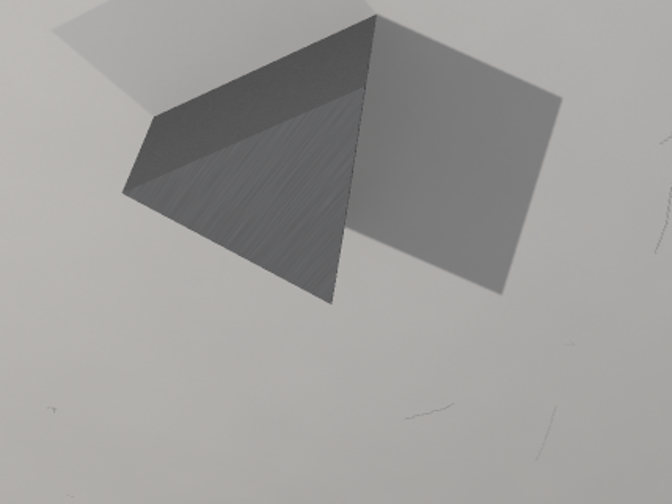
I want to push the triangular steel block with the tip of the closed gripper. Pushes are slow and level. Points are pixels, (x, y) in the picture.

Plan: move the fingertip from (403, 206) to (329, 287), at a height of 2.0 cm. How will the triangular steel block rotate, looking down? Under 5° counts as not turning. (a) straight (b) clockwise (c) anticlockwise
b
